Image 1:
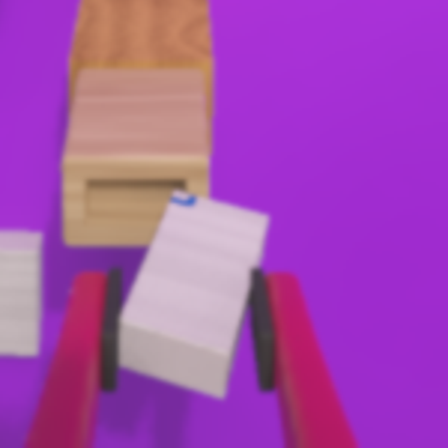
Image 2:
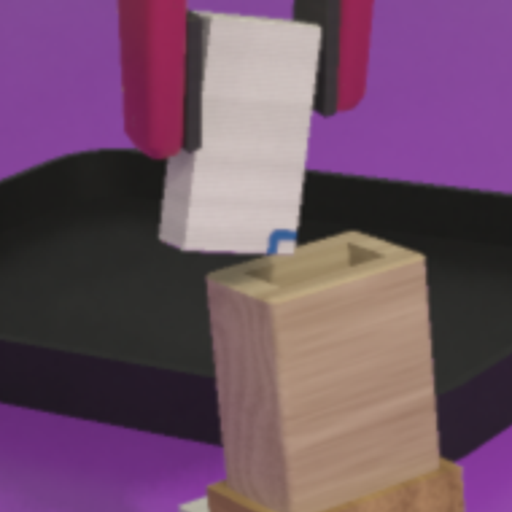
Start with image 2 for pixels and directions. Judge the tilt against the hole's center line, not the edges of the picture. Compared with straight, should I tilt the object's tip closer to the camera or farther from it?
Farther from the camera.
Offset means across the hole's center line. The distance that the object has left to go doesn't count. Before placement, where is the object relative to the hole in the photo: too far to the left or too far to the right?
It's too far to the left.
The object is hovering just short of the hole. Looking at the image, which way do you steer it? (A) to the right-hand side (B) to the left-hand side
A
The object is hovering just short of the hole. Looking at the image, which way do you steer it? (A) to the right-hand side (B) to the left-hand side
A
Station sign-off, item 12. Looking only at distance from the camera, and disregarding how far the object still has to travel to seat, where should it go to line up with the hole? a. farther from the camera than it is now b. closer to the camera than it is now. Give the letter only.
a
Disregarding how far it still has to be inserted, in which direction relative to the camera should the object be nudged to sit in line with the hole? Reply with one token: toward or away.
away
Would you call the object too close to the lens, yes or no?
Yes
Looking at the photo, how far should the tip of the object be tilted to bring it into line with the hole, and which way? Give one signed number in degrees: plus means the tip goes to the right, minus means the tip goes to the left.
12°
